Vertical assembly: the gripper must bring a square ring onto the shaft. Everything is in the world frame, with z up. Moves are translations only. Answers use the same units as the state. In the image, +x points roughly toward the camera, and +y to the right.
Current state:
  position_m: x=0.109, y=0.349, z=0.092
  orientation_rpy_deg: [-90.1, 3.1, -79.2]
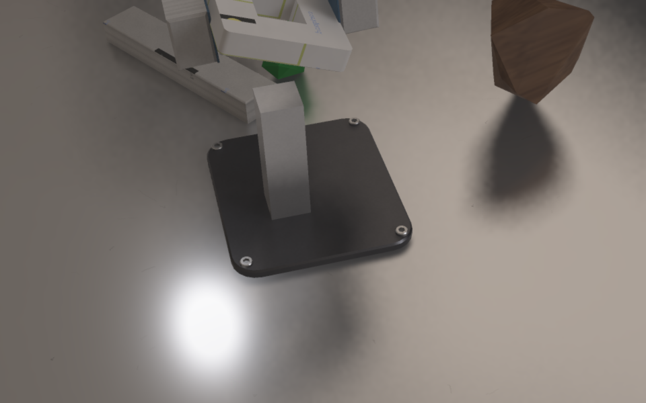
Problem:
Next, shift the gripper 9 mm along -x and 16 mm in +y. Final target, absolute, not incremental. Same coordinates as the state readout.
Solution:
x=0.100, y=0.365, z=0.092
